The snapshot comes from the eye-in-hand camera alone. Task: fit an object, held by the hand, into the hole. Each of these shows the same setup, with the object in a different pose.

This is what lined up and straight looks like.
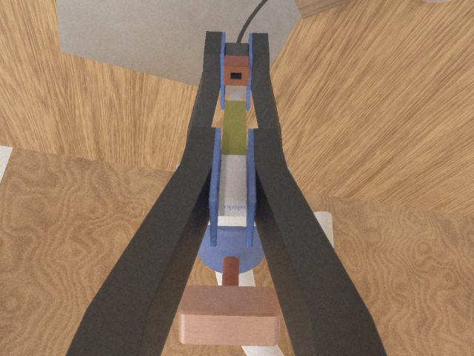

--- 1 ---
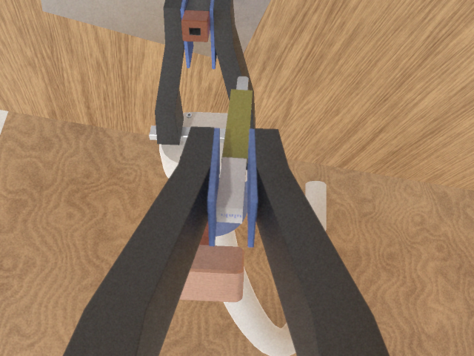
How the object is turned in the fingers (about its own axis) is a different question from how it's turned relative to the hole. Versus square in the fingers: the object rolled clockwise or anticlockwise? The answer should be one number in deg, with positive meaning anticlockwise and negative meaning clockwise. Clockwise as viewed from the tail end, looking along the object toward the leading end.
0
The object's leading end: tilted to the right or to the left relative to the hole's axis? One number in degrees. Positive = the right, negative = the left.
+1
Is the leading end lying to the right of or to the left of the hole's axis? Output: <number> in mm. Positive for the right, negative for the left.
+27.1
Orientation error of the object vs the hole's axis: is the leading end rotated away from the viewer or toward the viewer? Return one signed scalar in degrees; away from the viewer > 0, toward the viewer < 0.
-5
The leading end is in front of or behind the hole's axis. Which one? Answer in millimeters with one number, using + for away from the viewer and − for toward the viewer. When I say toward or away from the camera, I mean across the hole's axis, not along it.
+4.3

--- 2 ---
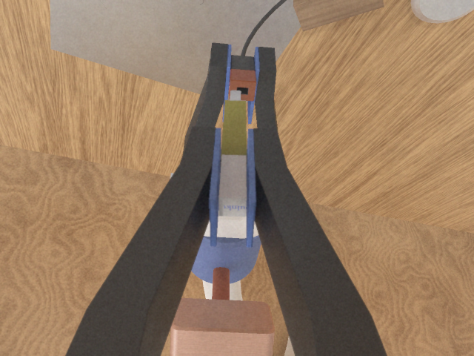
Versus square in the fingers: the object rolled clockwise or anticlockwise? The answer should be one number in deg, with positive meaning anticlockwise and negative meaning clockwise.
0
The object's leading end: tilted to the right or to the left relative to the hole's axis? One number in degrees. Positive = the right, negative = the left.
+1
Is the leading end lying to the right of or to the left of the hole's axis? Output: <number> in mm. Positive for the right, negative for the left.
-3.5
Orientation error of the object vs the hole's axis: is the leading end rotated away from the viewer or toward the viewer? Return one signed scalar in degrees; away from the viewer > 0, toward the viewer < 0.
0
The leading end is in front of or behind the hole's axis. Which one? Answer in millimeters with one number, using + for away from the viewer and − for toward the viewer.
-4.2

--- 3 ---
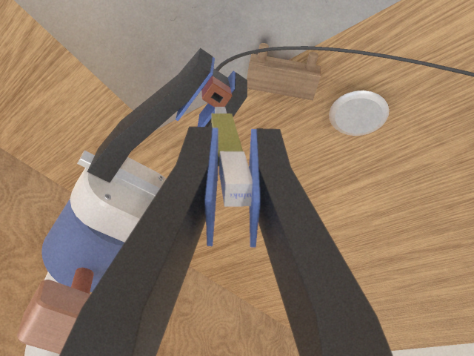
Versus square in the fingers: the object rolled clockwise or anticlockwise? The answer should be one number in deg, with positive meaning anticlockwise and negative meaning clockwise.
-2
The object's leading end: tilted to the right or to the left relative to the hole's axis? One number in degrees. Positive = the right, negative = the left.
-2
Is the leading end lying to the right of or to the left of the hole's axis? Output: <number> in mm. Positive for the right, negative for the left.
+0.5
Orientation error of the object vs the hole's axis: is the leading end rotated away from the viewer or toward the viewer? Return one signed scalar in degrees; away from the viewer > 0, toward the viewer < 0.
+2
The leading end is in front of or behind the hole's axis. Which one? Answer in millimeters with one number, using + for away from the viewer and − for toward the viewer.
-3.1

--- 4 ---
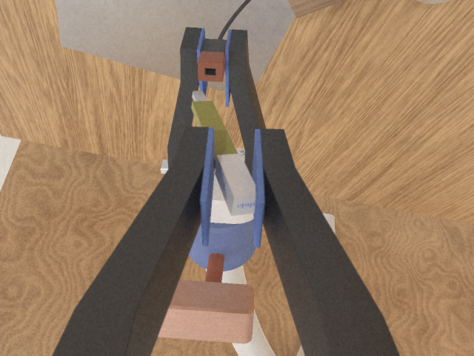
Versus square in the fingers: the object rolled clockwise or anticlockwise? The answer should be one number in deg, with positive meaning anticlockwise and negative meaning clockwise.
-6
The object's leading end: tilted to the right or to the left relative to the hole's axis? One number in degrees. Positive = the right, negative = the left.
-19
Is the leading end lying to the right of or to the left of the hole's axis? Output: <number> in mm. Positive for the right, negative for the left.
-3.9
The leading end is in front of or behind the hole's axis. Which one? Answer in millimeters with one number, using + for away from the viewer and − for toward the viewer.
+1.7

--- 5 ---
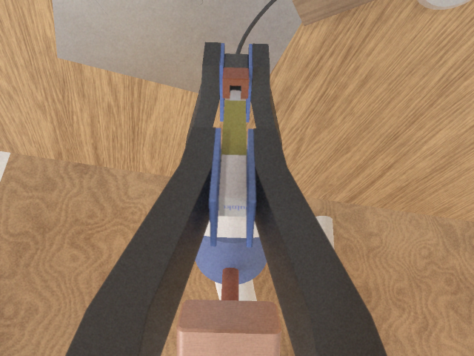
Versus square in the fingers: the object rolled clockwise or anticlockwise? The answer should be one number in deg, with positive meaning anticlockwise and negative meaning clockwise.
0
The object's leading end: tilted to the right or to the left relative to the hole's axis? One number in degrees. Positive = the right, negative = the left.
0
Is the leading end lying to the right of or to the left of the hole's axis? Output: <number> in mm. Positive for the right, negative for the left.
+0.1
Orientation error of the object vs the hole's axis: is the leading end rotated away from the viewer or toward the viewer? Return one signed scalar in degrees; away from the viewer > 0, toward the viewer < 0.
0
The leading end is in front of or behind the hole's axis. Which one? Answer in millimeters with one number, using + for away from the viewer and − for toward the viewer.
-2.3

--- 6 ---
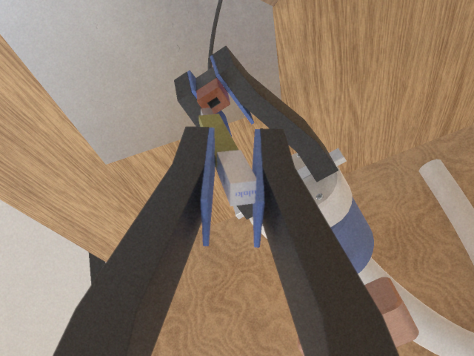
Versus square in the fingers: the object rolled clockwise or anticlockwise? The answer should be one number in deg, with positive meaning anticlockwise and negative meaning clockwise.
+1
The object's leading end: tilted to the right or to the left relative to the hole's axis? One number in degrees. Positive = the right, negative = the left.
-7
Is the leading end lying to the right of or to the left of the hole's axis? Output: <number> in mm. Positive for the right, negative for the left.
-4.8
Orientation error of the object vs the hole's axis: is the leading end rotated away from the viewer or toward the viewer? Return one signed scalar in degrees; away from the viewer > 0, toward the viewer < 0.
+5
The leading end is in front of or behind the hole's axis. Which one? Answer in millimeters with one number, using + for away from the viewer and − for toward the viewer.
+2.1

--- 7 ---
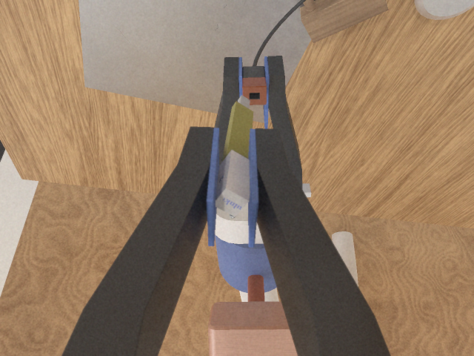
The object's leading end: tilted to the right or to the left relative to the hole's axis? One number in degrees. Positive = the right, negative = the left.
+3
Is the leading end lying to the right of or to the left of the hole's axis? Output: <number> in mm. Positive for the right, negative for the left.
-5.5
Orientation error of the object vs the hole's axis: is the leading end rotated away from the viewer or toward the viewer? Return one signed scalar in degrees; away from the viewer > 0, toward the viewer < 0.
0
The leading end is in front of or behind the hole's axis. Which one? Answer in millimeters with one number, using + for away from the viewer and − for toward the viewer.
-9.7
